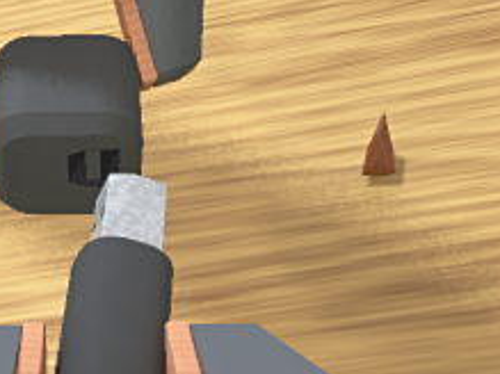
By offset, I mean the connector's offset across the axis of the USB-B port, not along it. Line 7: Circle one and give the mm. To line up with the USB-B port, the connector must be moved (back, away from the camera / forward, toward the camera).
Back, away from the camera, 9.9 mm
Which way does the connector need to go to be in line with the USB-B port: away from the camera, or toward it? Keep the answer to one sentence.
It needs to go away from the camera.
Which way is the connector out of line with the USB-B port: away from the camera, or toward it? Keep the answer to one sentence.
It is out of line toward the camera.
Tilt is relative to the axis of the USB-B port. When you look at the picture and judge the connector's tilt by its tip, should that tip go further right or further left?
The tip should go further left.
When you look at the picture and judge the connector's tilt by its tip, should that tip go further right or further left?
The tip should go further left.
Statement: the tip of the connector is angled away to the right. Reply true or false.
true
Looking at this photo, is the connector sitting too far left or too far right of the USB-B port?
It's sitting too far right.
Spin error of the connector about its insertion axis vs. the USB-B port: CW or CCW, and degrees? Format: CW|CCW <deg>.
CW 17
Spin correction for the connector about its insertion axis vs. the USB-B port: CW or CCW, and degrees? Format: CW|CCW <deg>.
CCW 17
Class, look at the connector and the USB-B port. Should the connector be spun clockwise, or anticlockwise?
anticlockwise
